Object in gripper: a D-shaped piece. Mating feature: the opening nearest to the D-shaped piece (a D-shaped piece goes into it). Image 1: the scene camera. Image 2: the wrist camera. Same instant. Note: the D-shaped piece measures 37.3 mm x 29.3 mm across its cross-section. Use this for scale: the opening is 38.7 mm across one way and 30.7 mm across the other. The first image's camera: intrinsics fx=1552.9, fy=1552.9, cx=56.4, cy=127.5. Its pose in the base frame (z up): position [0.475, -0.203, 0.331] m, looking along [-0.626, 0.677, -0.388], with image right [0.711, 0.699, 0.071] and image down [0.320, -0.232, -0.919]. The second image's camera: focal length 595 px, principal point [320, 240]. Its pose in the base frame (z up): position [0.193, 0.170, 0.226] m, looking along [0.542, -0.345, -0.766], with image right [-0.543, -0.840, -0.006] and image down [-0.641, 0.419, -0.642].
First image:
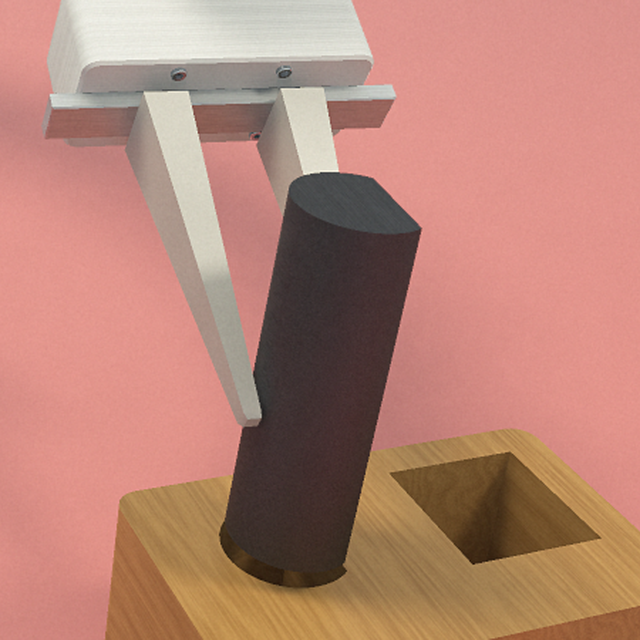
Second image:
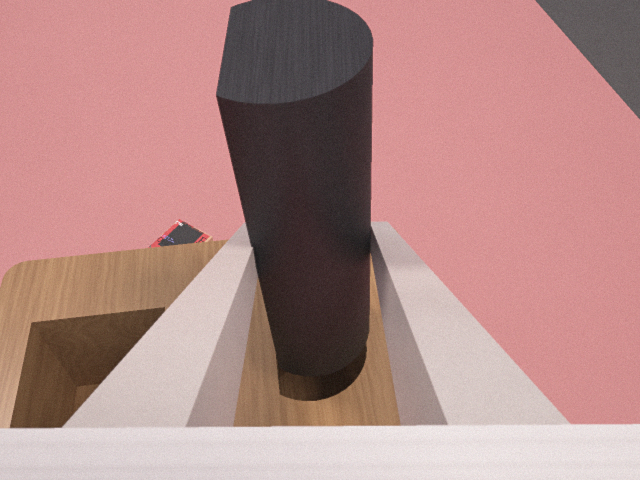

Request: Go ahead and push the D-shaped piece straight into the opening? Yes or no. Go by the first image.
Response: No. Swing the D-shaped piece's back end 3° left, pivoting on its tip. Turn it 7° counterclockwise, as seen from its back end. Shift the D-shaped piece 4.0 mm away from the camera. Then slide it straight in.
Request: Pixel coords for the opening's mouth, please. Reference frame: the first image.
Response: [285, 543]
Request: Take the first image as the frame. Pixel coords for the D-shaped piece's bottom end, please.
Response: [289, 530]
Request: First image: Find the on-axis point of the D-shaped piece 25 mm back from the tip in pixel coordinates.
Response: [305, 456]
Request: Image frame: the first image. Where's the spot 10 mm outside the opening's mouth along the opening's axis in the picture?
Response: [290, 515]
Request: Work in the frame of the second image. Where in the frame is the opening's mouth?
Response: [309, 346]
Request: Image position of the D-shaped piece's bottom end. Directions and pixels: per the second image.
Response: [312, 324]
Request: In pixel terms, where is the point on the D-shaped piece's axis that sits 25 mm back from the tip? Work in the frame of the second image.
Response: [307, 280]
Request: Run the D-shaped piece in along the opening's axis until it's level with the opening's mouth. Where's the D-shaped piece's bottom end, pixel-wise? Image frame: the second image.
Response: [313, 337]
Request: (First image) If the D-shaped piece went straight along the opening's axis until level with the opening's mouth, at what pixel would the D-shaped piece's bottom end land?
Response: [286, 552]
